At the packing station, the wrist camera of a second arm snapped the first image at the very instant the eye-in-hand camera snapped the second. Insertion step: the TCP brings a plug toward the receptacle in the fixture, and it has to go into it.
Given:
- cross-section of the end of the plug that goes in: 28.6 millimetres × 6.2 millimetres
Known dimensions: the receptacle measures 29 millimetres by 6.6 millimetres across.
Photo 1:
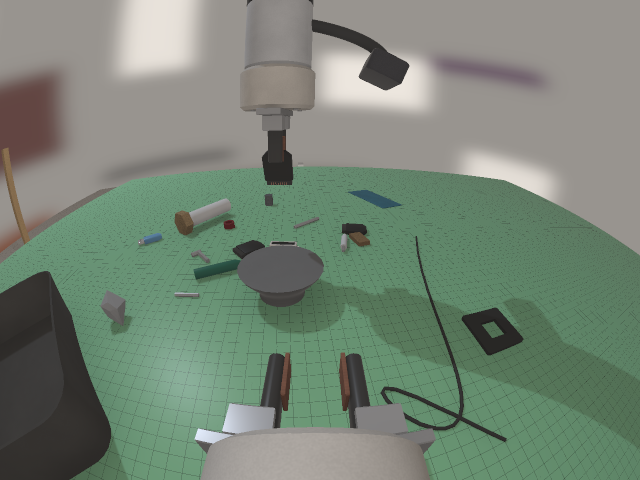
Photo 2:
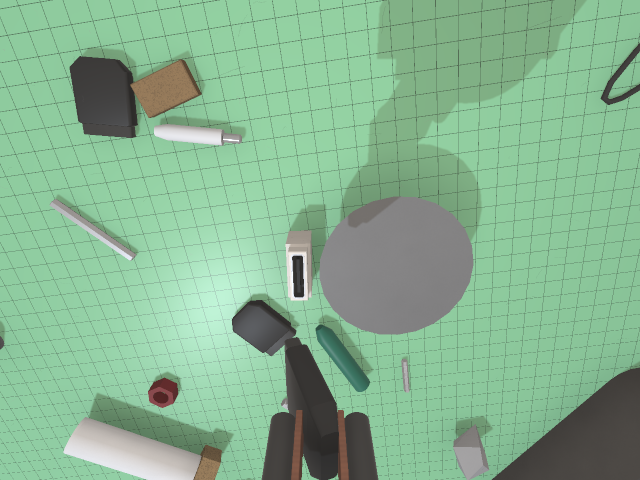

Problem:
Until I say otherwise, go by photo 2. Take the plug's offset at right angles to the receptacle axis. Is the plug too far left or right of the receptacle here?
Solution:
right
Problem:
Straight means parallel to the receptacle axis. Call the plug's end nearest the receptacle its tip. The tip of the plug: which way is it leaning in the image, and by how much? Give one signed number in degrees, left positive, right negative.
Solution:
20°
